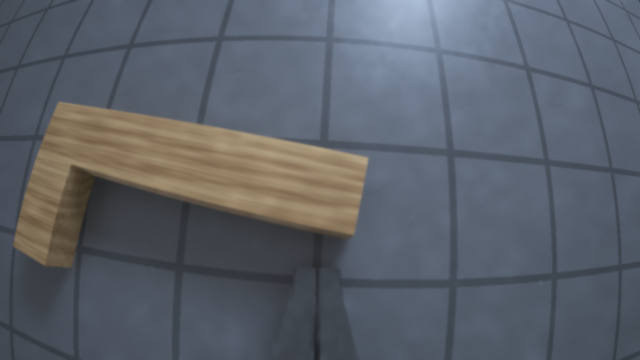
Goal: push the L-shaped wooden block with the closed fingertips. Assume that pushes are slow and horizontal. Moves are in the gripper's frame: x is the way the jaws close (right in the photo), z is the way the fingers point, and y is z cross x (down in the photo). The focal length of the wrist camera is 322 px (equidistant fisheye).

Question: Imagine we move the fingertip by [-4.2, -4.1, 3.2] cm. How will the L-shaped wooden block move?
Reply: It slides, and turns counterclockwise by about 25° (seen from above).

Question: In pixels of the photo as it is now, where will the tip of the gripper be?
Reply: [214, 136]

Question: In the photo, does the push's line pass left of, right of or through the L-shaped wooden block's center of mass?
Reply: Right of it

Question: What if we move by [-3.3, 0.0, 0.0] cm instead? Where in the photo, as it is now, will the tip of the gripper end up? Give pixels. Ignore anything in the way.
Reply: [223, 275]
